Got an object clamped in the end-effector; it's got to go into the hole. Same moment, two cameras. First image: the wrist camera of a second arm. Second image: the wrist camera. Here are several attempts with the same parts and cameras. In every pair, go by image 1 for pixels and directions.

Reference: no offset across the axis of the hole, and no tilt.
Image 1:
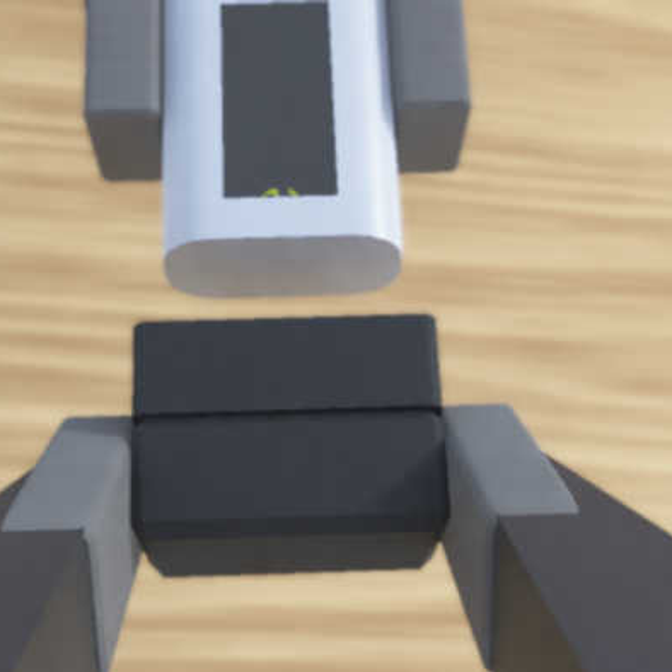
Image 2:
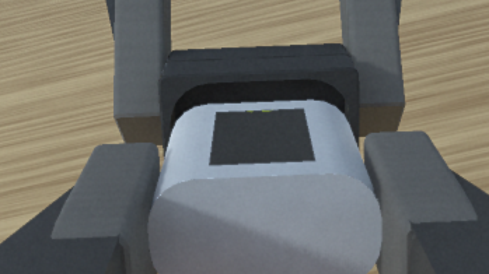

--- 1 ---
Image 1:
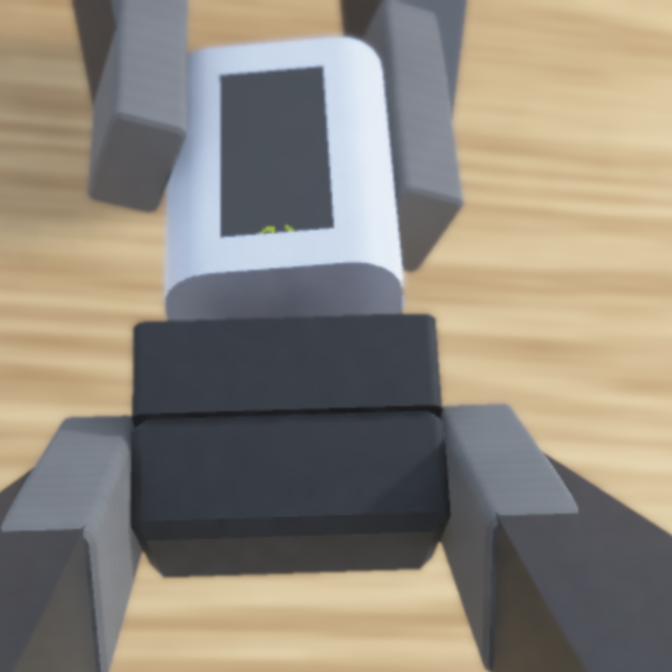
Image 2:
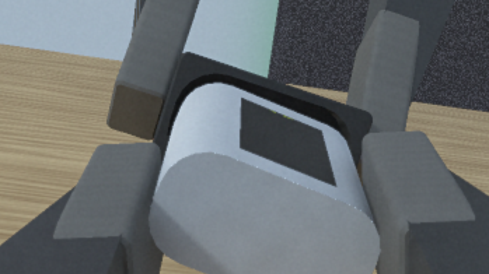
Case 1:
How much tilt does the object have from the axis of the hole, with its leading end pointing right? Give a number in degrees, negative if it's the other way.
0.3
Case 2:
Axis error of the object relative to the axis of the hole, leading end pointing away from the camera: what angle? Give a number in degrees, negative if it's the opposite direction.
-11.7
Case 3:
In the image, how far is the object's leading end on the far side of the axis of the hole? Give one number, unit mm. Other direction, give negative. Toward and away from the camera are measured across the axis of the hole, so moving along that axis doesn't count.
0.8
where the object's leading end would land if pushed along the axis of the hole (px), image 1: (286, 356)
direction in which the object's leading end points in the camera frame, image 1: [0.04, 0.87, -0.49]
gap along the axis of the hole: 6.0 mm

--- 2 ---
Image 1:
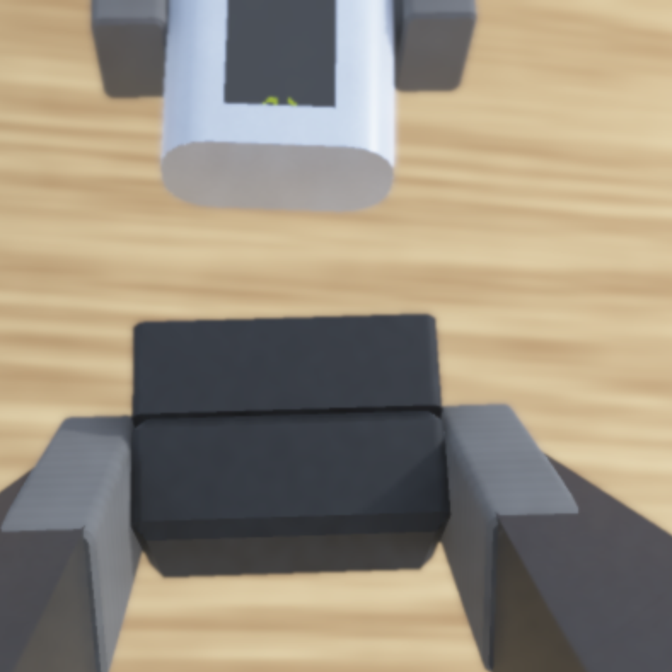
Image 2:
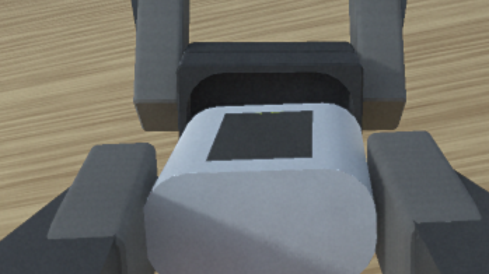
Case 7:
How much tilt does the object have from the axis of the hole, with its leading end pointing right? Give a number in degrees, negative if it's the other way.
-2.7
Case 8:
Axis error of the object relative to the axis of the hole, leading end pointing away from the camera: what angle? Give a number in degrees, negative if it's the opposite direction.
1.2
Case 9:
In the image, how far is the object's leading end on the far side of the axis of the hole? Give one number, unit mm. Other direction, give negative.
-0.4
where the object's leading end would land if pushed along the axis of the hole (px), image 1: (282, 351)
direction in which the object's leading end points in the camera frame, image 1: [-0.01, 0.96, -0.28]
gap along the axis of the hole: 22.7 mm

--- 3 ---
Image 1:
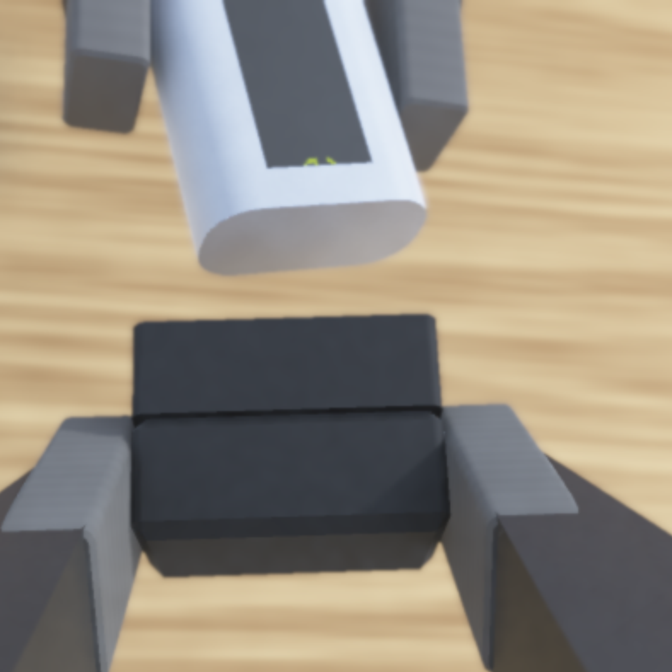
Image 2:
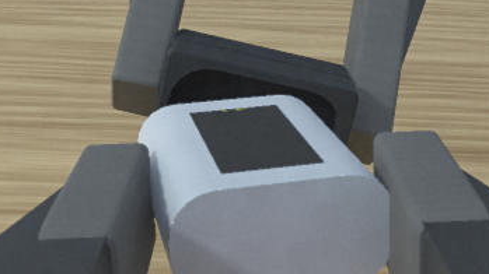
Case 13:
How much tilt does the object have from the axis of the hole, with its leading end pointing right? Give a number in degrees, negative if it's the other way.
11.8
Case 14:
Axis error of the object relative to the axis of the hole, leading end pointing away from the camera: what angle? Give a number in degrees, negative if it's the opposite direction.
0.7
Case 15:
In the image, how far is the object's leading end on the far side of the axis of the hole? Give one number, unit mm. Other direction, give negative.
-0.1
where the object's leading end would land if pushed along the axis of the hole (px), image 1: (318, 351)
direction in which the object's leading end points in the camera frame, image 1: [0.24, 0.93, -0.28]
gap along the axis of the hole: 14.5 mm
